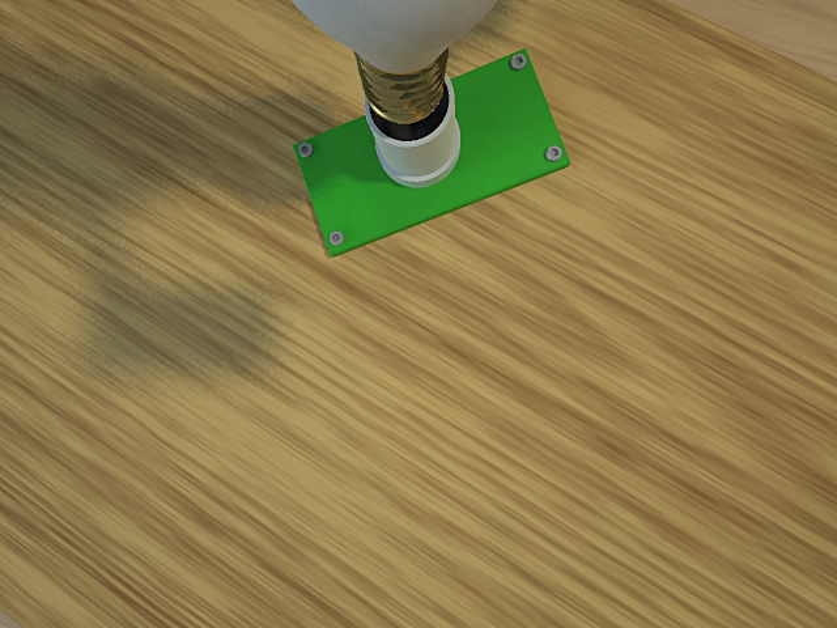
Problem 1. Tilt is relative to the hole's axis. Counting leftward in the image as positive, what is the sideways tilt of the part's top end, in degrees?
-6°
